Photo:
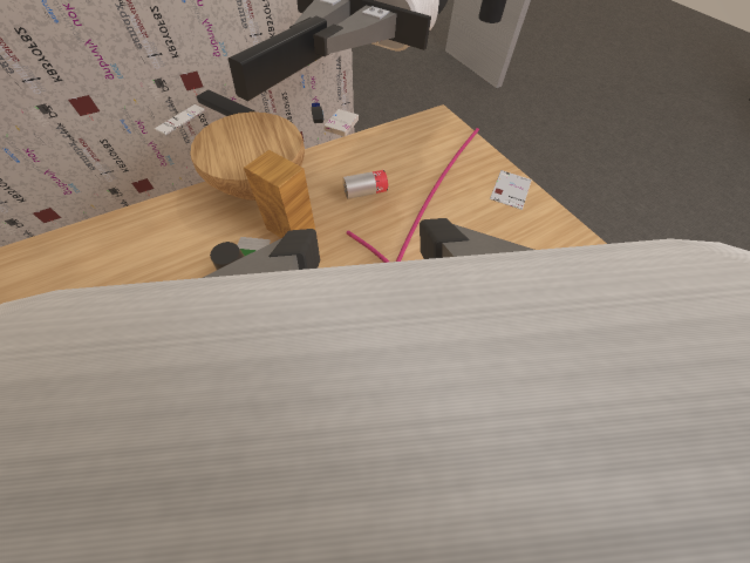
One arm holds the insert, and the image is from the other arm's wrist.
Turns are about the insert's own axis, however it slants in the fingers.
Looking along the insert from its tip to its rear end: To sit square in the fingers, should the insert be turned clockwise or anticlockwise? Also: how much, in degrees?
5° anticlockwise
